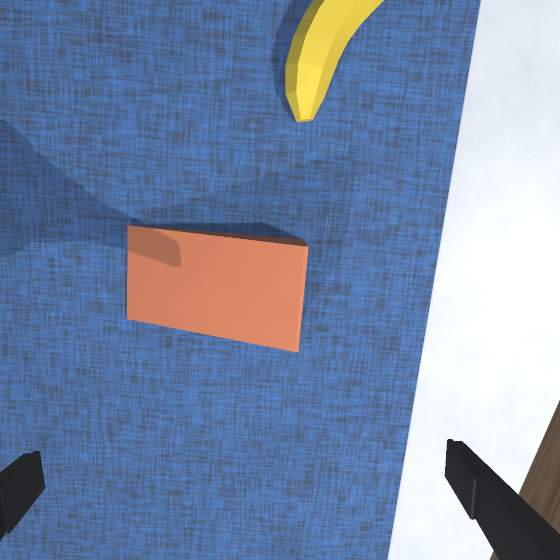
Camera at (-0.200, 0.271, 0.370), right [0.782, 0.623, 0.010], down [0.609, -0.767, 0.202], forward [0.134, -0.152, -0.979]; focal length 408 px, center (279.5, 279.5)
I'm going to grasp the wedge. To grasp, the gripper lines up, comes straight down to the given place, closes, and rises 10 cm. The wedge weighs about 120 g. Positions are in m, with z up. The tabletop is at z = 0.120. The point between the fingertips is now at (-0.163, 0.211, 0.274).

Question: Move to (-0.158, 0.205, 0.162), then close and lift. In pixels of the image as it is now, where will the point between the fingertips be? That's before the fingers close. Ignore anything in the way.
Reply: (261, 342)

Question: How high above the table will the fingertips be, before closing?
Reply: 0.042 m

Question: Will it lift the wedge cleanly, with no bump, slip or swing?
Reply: No.
